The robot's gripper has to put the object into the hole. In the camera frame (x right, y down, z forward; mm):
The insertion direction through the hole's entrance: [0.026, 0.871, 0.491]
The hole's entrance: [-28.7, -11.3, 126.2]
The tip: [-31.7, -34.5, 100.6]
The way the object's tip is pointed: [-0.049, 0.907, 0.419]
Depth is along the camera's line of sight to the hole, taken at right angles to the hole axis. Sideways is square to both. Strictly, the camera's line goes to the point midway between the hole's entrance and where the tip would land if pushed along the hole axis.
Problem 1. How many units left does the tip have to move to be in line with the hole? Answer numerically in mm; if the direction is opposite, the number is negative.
-5.1
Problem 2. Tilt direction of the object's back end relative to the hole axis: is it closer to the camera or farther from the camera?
Farther
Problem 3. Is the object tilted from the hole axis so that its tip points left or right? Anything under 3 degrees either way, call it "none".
Left
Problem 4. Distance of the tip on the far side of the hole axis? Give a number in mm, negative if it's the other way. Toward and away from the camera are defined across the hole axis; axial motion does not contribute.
-10.0
